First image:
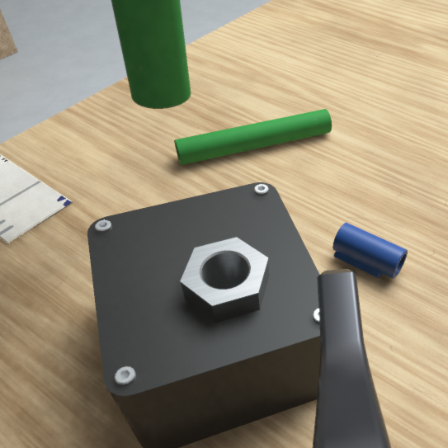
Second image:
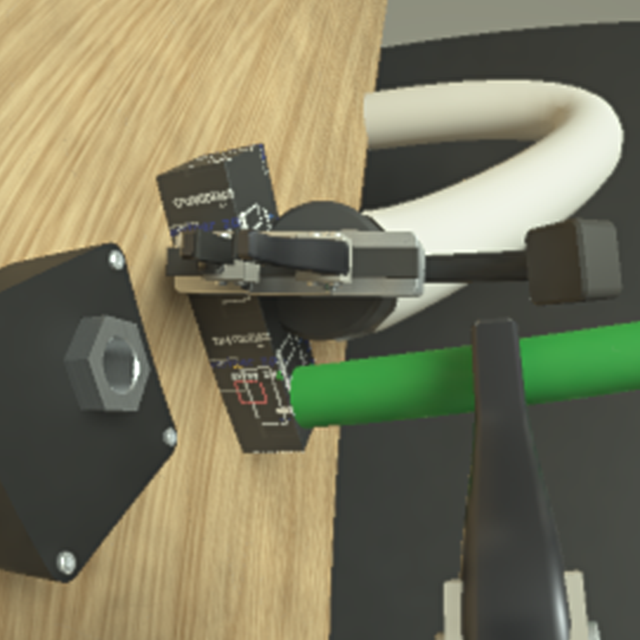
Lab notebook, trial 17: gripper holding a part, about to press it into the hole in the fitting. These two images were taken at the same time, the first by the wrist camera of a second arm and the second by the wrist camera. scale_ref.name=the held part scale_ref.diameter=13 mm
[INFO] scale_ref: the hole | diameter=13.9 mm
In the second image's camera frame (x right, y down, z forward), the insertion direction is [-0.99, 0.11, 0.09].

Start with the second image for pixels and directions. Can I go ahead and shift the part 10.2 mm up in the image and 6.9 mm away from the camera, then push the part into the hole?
No. Swing the part's back end 3 degrees away from the camera, pivoting on its leading end. Then make that move, and guide it straight in.
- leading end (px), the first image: (161, 94)
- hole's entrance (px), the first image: (225, 269)
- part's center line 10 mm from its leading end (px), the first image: (154, 50)
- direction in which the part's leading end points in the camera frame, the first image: [-0.05, 0.71, 0.70]
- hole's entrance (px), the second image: (121, 364)
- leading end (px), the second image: (303, 397)
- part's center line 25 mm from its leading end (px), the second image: (419, 385)
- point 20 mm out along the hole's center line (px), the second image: (185, 359)
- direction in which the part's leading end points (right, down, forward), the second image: [-0.98, 0.14, 0.14]
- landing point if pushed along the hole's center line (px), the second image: (107, 407)
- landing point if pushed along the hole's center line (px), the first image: (195, 250)
